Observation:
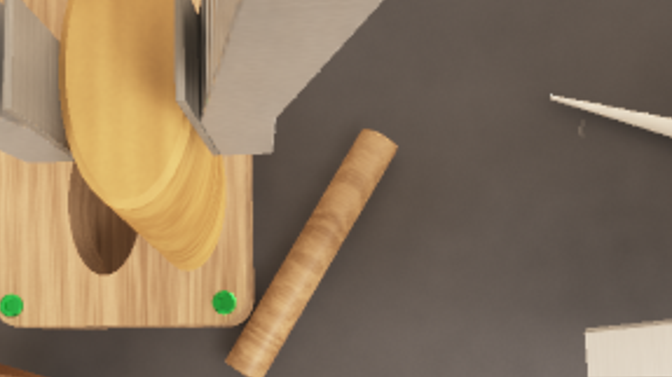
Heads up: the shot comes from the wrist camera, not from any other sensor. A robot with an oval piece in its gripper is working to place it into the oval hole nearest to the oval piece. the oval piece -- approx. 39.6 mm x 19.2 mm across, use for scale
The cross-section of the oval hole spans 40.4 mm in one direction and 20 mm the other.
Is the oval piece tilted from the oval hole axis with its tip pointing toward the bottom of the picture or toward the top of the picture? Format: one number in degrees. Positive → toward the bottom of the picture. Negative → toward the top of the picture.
0
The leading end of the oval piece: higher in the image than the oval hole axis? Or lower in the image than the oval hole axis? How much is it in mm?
lower, 1 mm
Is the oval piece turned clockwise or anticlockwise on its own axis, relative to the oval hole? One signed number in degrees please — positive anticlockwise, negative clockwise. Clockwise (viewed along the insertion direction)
0
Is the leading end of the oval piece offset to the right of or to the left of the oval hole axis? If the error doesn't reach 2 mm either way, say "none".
right
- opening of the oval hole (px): (104, 199)
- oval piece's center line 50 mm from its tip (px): (168, 152)
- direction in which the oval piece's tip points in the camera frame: [0.06, 0.15, 0.99]
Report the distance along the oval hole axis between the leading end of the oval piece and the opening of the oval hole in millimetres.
Can't tell exactly from nearly end-on: roughly 3 to 31 mm. A side view would settle it.
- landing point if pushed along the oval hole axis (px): (195, 200)
